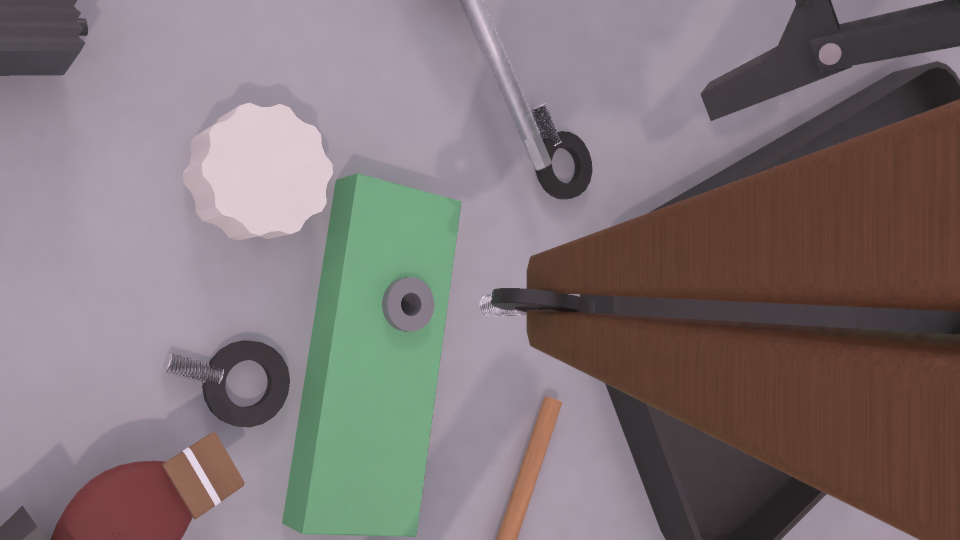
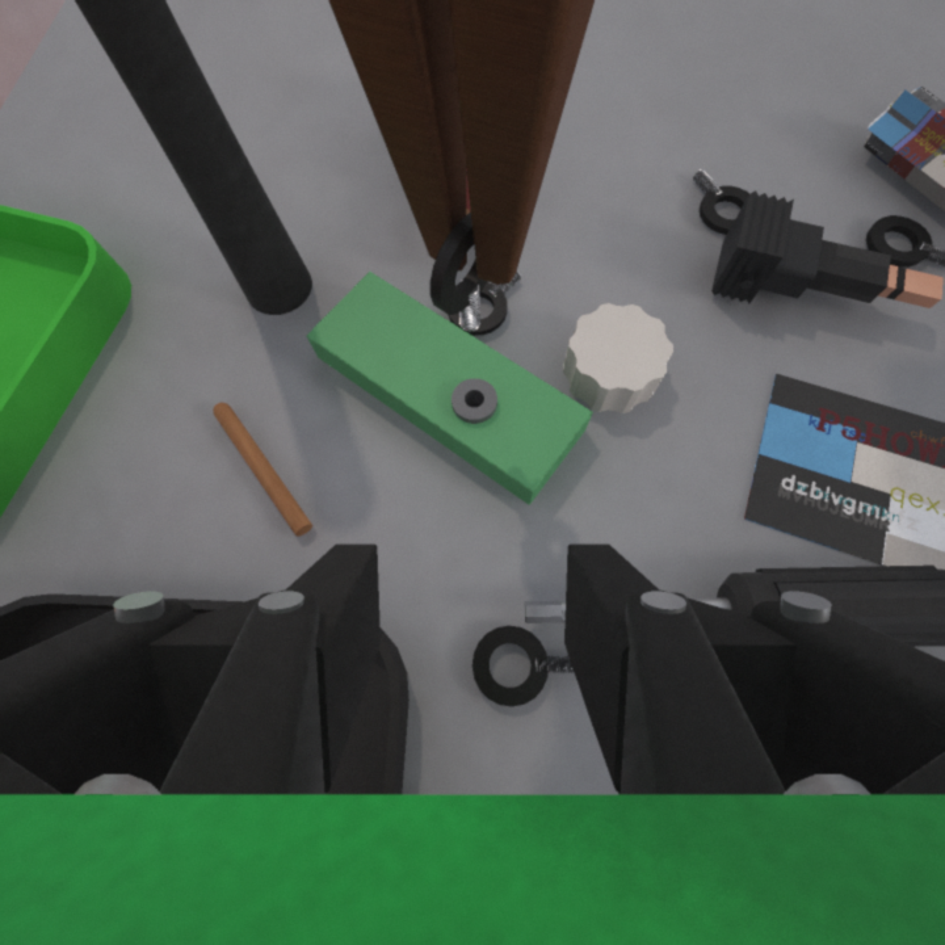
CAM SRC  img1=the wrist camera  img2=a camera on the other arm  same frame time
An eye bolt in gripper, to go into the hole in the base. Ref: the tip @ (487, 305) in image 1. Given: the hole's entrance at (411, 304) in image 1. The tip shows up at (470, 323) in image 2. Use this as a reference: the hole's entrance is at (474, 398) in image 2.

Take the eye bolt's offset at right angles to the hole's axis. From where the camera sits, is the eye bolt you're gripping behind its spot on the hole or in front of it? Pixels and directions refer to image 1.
In front
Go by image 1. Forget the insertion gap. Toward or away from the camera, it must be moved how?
Away from the camera
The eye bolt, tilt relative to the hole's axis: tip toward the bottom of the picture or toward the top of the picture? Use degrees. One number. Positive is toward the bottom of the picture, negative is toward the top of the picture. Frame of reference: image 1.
0
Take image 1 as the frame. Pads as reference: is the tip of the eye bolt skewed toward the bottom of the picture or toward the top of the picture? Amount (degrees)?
3° down
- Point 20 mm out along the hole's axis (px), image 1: (451, 303)
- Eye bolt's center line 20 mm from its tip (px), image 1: (542, 304)
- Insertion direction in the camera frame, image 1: [-0.55, 0.05, 0.83]
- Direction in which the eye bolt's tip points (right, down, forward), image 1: [-0.55, 0.05, 0.83]
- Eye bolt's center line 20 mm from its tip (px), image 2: (467, 265)
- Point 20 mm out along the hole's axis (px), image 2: (472, 364)
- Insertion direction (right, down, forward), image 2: [0.03, 0.34, 0.94]
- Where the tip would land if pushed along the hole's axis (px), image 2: (473, 395)
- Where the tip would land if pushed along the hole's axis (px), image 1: (407, 307)
